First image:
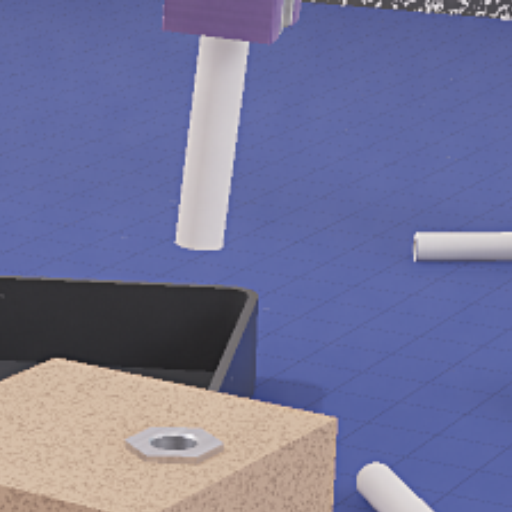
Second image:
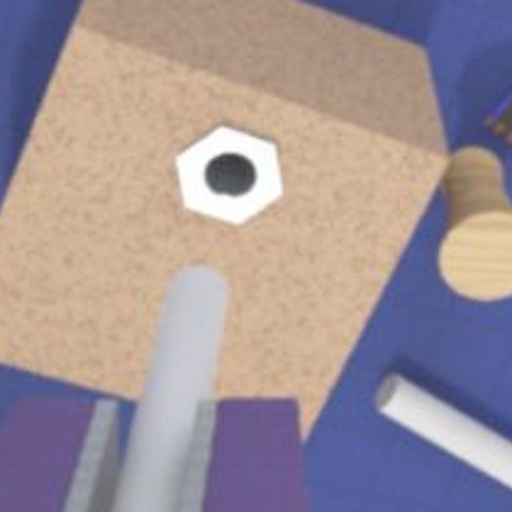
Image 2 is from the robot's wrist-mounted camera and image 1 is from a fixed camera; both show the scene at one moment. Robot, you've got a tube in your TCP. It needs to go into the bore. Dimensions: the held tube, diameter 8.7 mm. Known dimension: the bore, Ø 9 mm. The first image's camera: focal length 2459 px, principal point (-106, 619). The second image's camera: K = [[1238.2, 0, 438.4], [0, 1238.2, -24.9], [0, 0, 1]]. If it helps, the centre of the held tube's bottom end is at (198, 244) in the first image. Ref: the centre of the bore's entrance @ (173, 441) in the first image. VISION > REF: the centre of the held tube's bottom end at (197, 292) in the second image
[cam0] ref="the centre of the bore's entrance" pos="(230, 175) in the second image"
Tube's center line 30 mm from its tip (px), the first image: (219, 81)
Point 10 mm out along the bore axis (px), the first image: (175, 391)
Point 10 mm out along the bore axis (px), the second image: (227, 207)
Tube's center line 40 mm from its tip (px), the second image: (159, 478)
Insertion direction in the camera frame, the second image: [-0.11, -0.37, 0.92]
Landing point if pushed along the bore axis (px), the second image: (214, 159)
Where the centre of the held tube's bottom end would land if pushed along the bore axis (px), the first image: (193, 438)
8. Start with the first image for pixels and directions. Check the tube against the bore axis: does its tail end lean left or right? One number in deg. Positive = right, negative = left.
+5.7
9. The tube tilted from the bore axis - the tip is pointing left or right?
Left
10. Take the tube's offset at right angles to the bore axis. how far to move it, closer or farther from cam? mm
closer, 2.0 mm
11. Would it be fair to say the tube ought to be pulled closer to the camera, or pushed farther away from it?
pulled
